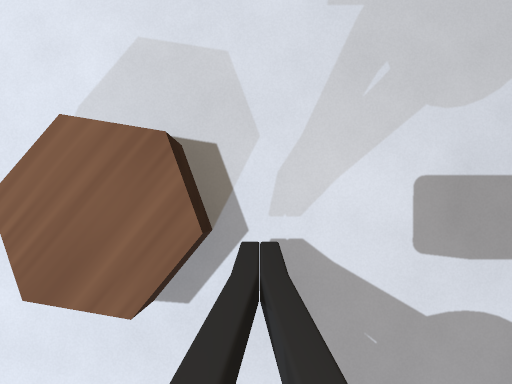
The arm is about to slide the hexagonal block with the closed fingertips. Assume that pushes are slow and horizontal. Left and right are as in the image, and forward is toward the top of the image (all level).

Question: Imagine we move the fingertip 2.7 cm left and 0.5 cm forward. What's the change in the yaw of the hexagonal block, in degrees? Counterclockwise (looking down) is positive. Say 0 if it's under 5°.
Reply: 0
